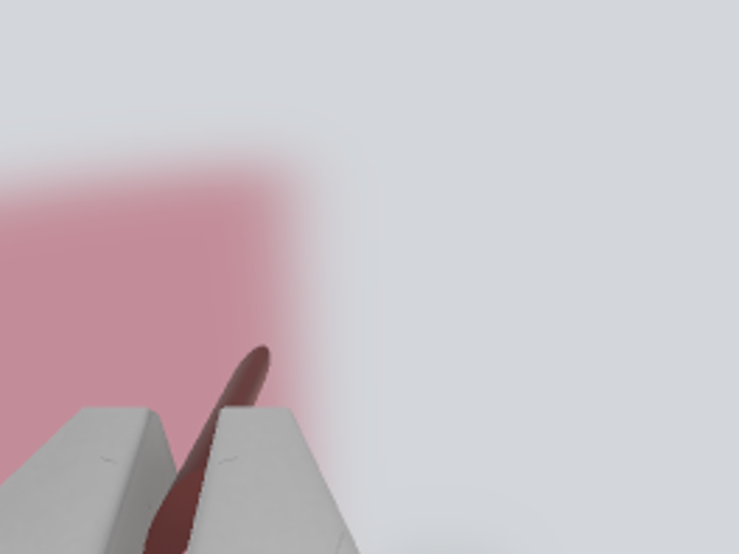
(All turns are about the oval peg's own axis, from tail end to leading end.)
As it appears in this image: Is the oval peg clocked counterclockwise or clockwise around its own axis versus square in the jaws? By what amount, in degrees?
28° clockwise
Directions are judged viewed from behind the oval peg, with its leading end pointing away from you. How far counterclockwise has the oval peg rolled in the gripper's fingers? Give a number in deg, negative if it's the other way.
-28
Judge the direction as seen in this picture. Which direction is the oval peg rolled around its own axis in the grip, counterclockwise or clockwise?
Clockwise
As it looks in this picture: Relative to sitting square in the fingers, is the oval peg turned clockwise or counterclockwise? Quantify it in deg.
28° clockwise
